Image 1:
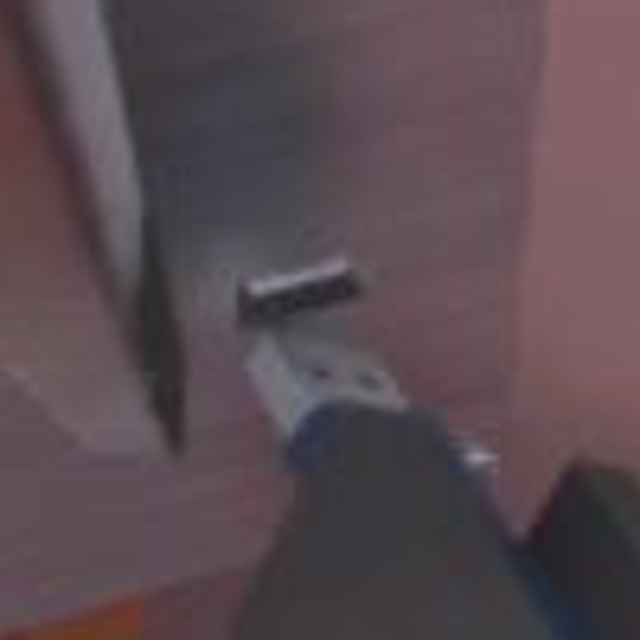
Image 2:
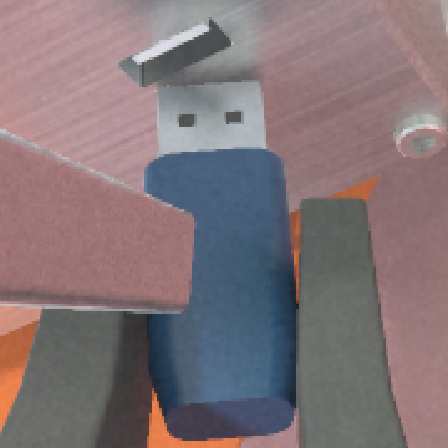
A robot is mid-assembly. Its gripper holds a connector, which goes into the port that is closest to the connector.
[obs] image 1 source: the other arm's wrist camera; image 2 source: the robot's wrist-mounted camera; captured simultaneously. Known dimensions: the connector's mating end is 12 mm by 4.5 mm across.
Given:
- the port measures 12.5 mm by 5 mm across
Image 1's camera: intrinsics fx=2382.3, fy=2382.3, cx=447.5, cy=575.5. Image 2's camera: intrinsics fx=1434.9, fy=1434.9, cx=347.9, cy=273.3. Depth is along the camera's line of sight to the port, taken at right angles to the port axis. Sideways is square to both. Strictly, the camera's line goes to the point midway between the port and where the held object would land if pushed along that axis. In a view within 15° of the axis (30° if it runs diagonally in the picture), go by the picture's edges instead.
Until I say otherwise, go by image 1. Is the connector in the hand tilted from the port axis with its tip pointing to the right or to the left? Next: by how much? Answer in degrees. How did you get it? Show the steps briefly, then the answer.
Tip at [308, 357]
10 mm back along its center line: [352, 428]
If it were straight, that would be at [352, 428]
The difference has a component of 0.0 px to the right
At about 11.47 px/mm, that's 0.0 / 11.47 = 0.0 mm
Its rear end leans asin(0.0 / 10) = 0° that way
Answer: 0°

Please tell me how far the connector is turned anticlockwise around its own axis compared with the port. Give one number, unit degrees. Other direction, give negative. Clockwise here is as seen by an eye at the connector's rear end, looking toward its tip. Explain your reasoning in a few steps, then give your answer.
Across its tip, its midline runs from [297, 377] to [320, 338]
Matched to the port, that would run from [308, 376] to [309, 338]
So it's rolled about 29° clockwise
Answer: -29

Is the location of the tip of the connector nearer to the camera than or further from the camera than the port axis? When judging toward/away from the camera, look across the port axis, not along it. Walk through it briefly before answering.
Image 1: tip at [308, 357], port at [303, 291]
Image 2: tip at [209, 95], port at [175, 53]
Let g be the gap along the axis, d the offset away from image 1's camera, and s the offset to the right in image 1
s ≈ -2.7 mm
In image 1 it looks 5.3 mm out along the axis: 0.7 g + 0.71 d + 0.01 s = 5.3
In image 2 it looks 3.8 mm across the axis (right is positive): 0.83 d + 0.55 s = 3.8
Solving: g = 1.2 mm, d = 6.4 mm
Answer: Further

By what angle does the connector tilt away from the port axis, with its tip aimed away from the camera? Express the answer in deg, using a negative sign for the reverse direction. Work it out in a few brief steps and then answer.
Tip at [308, 357]
10 mm back along its center line: [352, 428]
If it were straight, that would be at [352, 428]
The difference has a component of 0.0 px nearer to the camera
At about 7.68 px/mm, that's 0.0 / 7.68 = 0.0 mm
Its rear end leans asin(0.0 / 10) = 0° that way
Answer: 0

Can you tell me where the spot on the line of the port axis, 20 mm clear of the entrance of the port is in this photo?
[394, 435]

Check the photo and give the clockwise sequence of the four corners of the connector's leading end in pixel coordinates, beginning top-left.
[265, 327], [373, 348], [350, 386], [242, 367]

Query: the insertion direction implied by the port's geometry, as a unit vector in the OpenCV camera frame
[-0.42, -0.67, 0.61]

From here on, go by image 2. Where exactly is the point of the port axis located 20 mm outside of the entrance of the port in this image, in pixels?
[181, 190]

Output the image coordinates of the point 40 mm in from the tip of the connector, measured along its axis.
[228, 390]

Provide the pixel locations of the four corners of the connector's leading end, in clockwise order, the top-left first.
[155, 85], [260, 78], [262, 105], [159, 112]

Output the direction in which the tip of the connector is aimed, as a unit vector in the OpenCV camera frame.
[-0.10, -0.80, 0.59]

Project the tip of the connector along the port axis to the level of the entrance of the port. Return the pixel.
[209, 88]

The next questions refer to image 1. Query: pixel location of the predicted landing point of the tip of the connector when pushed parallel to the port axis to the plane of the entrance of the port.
[303, 349]

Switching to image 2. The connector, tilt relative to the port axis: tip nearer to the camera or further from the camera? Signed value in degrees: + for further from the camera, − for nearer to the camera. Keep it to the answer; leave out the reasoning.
0
